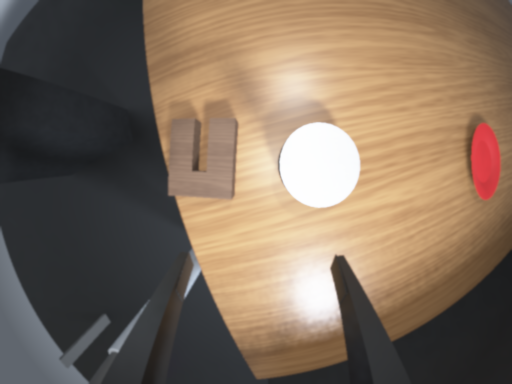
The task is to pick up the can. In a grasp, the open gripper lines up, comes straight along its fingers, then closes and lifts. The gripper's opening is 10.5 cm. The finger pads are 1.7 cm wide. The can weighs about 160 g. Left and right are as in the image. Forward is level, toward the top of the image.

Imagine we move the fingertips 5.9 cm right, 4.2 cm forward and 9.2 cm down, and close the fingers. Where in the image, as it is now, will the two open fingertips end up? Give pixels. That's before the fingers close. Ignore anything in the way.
(268, 189) and (356, 190)

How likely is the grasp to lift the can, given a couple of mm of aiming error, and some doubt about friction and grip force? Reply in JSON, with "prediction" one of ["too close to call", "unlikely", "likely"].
{"prediction": "too close to call"}
